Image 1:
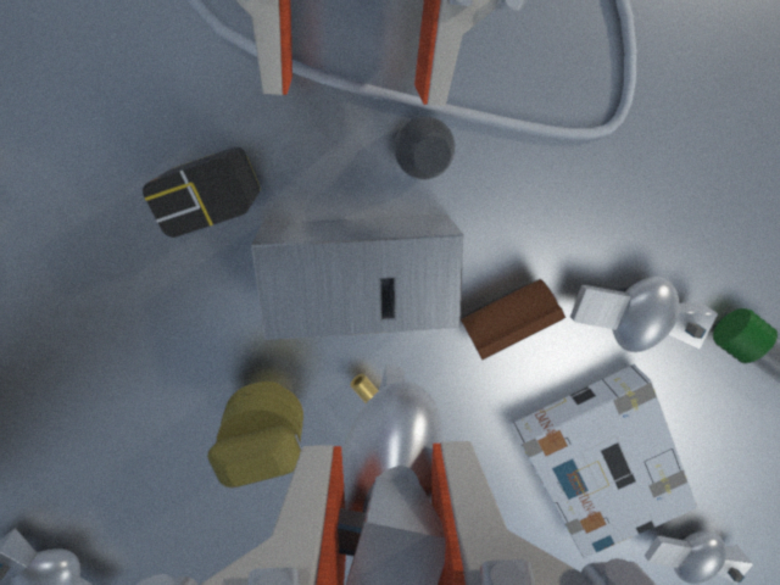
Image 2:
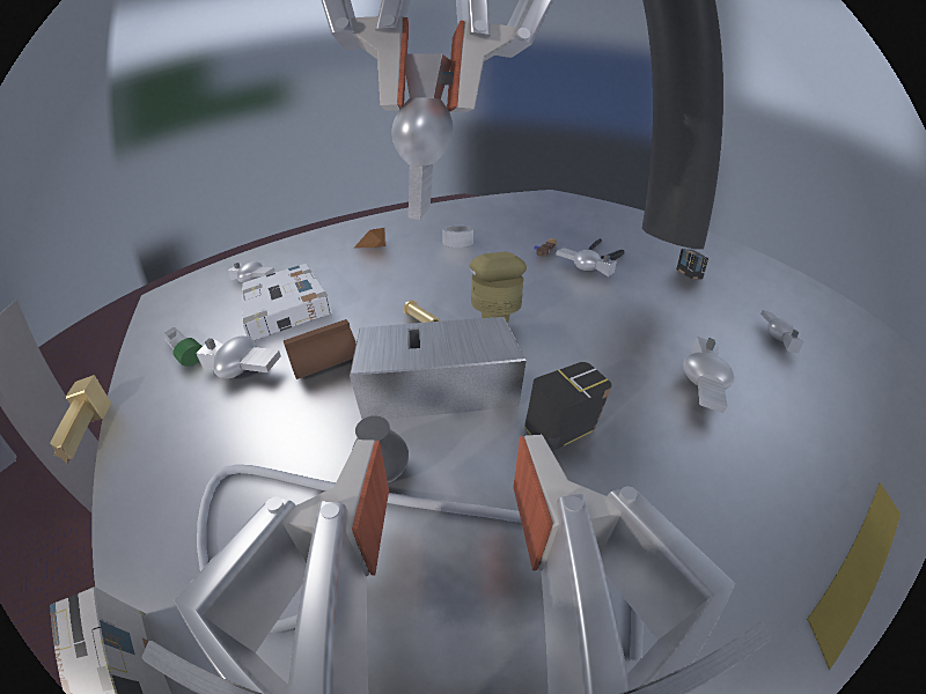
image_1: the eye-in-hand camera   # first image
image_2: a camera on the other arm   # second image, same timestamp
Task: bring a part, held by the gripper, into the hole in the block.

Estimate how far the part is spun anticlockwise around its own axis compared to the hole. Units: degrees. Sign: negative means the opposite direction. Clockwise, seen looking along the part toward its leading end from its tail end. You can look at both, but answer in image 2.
-17

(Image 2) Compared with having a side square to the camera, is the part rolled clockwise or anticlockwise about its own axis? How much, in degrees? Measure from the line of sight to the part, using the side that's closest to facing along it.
clockwise, 14°

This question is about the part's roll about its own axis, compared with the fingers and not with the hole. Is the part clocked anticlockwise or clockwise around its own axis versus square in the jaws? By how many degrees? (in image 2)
clockwise, 16°

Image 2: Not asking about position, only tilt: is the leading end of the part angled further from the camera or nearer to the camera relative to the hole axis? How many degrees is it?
further, 8°

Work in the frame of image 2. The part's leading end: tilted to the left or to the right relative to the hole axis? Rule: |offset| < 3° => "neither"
left

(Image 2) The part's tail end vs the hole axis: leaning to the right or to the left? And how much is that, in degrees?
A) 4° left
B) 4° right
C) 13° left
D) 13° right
B
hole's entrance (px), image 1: [388, 299]
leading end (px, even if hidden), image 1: [387, 391]
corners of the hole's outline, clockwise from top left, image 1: [380, 279], [394, 278], [395, 318], [381, 319]
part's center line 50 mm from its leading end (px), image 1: [391, 513]
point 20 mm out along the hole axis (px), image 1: [393, 322]
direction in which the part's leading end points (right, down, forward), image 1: [-0.02, -0.27, 0.96]
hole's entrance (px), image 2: [414, 337]
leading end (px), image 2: [419, 213]
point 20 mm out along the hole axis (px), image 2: [411, 302]
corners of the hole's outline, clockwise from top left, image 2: [408, 329], [419, 328], [420, 347], [409, 348]
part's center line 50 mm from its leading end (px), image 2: [426, 94]
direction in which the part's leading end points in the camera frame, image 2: [-0.08, 0.74, 0.67]
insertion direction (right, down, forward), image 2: [0.02, 0.83, 0.56]
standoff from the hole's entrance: 62.0 mm
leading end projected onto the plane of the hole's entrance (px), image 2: [426, 336]
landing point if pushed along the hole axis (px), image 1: [372, 301]
